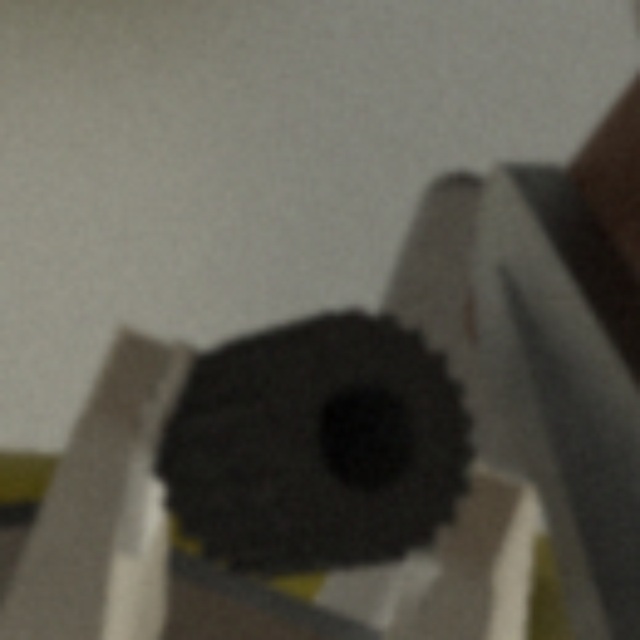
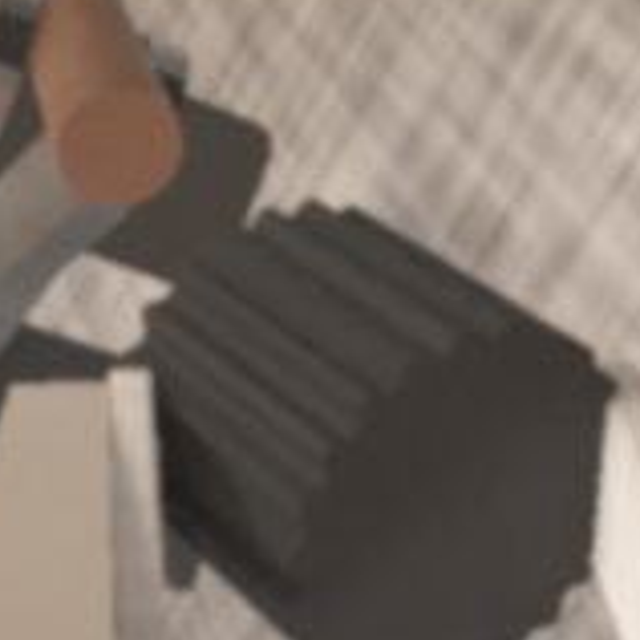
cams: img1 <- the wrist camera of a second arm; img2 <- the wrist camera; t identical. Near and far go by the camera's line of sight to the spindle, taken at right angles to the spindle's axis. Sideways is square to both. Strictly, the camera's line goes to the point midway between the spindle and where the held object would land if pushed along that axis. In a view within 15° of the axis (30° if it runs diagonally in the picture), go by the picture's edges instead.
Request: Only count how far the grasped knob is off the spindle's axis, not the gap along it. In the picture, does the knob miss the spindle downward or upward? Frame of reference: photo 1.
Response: It misses upward in the picture.
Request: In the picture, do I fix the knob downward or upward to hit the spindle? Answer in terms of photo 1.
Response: Fix it downward in the picture.
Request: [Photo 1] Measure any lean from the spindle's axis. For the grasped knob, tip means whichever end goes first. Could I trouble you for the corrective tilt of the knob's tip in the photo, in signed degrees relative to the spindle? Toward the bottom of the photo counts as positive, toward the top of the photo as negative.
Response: -8.6°
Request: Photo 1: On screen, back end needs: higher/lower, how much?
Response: Lower, 8.6°
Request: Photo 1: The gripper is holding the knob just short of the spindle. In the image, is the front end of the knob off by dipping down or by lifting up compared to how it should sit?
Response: down
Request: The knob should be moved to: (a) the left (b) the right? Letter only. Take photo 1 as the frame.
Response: b
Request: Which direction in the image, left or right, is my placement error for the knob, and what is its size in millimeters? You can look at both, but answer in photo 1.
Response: Left, 3 mm
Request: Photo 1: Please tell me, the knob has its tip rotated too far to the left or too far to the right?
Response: Too far to the right.
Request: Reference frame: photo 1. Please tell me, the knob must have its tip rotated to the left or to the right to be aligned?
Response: To the left.
